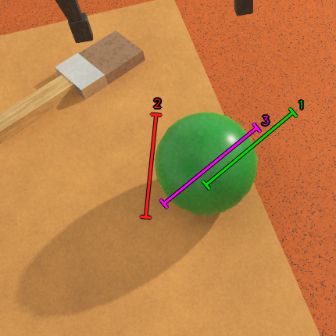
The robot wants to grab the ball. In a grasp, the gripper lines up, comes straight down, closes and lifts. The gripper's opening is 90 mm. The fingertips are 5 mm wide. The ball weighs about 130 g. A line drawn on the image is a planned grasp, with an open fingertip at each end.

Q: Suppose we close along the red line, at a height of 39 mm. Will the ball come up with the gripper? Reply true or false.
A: false
